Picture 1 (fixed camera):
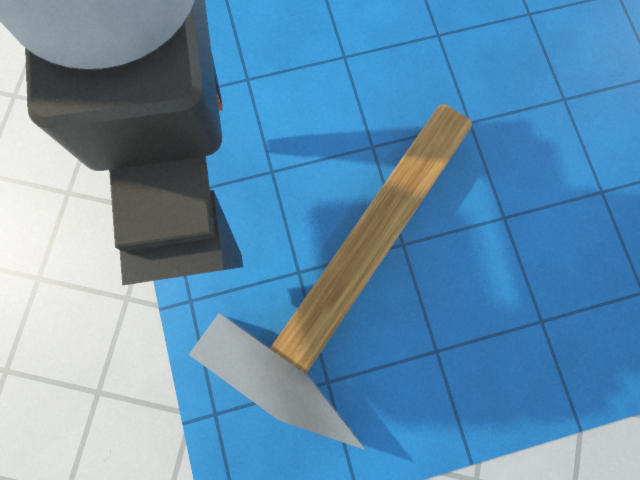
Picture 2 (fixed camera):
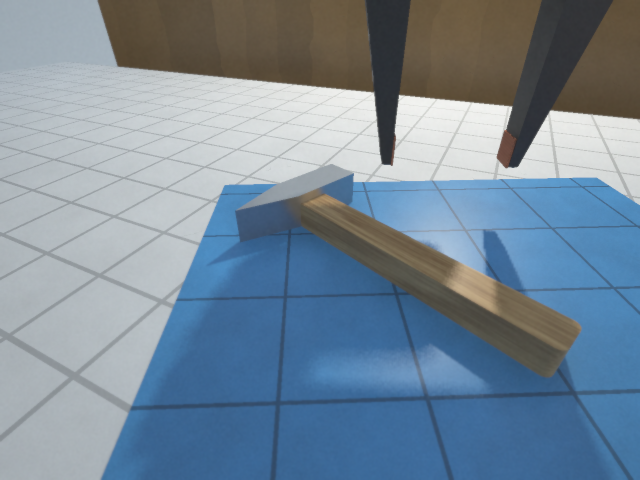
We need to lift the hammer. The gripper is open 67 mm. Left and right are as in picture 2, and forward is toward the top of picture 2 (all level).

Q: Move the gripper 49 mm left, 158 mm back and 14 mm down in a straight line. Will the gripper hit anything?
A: No.
